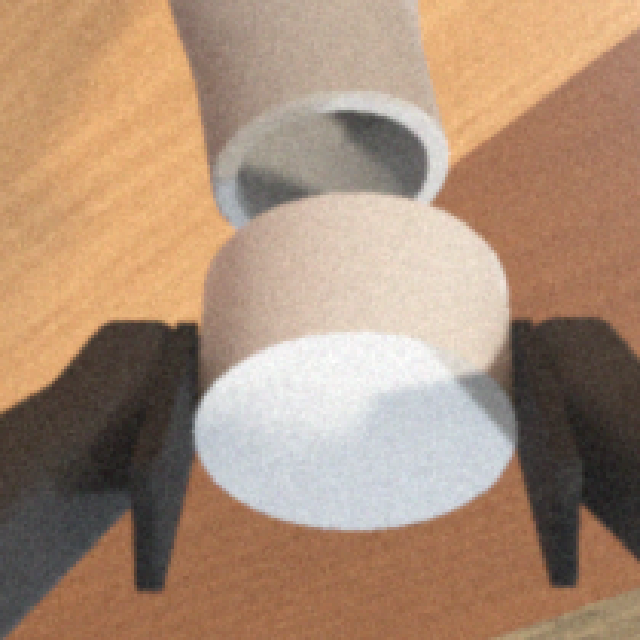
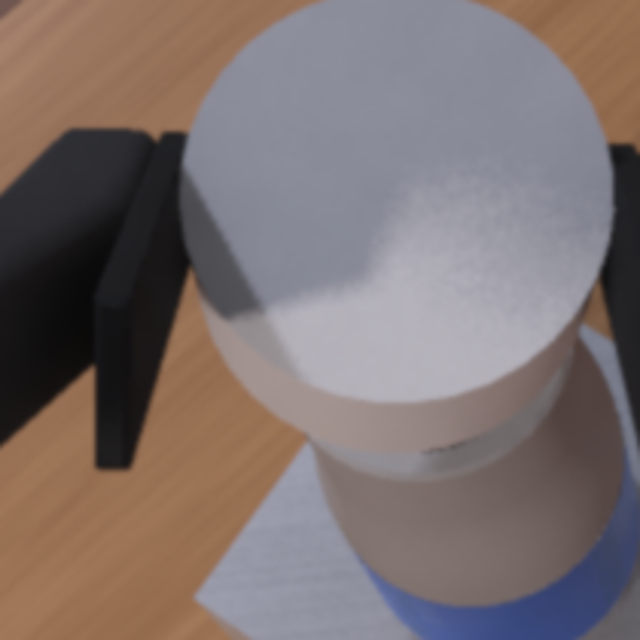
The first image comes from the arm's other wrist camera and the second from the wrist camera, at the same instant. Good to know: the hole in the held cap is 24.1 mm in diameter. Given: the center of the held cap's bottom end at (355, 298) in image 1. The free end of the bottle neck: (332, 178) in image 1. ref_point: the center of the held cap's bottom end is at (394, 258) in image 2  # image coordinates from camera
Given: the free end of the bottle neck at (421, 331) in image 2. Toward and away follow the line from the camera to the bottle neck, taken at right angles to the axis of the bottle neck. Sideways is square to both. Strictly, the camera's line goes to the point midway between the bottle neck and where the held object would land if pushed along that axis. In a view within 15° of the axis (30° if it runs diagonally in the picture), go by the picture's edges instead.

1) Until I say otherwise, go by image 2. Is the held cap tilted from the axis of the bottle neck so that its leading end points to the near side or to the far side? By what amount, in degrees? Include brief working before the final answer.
Leading end at (394, 258)
10 mm back along its center line: (395, 216)
If it were straight, that would be at (371, 203)
The difference has a component of 20.1 px to the near side
At about 14.08 px/mm, that's 20.1 / 14.08 = 1.4 mm
Its back end leans asin(1.4 / 10) = 8° that way, so its leading end points to the far side
So: far side, 8°
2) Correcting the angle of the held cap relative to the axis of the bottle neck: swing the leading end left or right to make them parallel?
right
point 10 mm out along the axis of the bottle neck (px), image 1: (349, 261)
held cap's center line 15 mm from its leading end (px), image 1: (355, 429)
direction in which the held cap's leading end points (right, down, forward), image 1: [-0.02, -0.77, 0.63]
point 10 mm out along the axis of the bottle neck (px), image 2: (401, 284)
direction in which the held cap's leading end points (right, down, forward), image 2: [0.00, 0.32, 0.95]
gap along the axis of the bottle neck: 13.9 mm
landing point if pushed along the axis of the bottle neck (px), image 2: (422, 326)
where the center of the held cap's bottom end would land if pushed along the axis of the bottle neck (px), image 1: (331, 181)
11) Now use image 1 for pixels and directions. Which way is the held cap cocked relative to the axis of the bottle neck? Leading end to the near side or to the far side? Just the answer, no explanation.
far side
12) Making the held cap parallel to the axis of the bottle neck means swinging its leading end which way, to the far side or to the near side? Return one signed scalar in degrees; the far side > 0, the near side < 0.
-6
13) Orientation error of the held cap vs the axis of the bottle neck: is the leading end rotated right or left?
right
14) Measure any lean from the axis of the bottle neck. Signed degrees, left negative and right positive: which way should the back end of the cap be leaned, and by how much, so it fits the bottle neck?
+8°
